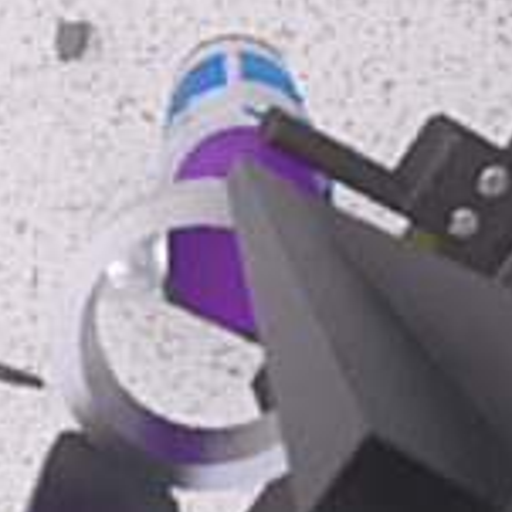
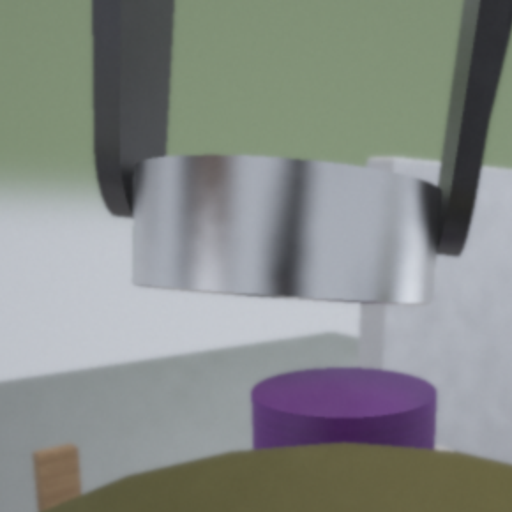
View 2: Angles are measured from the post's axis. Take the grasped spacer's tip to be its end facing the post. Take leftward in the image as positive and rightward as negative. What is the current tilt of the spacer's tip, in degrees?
4°
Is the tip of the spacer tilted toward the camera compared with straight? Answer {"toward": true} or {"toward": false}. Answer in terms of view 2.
{"toward": true}
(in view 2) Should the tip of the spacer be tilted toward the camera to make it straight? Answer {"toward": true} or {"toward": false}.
{"toward": false}
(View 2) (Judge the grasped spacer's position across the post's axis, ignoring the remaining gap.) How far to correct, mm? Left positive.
-8.0 mm
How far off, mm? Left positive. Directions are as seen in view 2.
8.0 mm
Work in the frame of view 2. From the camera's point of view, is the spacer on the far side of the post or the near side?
The far side
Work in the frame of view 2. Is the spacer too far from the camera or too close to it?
Too far from the camera, by 2.6 mm.
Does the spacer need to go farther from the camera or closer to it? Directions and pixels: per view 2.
Closer to the camera, by 2.6 mm.
